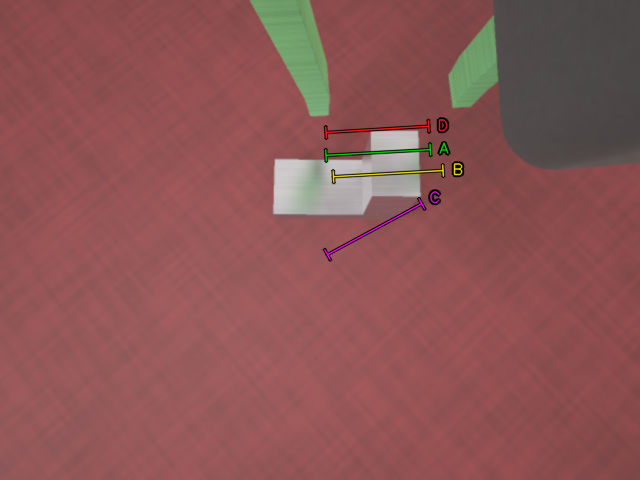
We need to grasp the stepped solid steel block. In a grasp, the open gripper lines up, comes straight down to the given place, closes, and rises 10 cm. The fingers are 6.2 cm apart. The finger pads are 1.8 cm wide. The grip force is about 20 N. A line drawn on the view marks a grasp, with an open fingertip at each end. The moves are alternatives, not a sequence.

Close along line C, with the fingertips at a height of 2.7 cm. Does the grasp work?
No

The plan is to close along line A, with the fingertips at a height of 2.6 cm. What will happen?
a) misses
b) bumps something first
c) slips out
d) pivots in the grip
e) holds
e

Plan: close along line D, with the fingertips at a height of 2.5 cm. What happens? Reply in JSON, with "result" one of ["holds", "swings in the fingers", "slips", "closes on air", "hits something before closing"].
{"result": "closes on air"}
